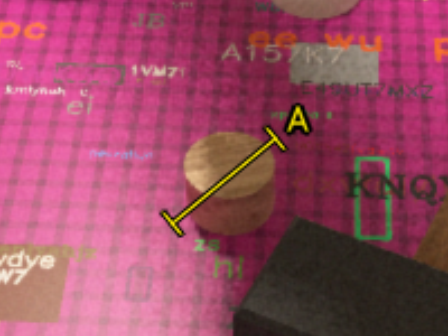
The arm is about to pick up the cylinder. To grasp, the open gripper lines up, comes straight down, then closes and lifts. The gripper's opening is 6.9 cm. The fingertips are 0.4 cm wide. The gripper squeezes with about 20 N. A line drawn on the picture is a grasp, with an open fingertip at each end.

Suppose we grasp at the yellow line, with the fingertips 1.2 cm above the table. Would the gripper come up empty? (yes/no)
no
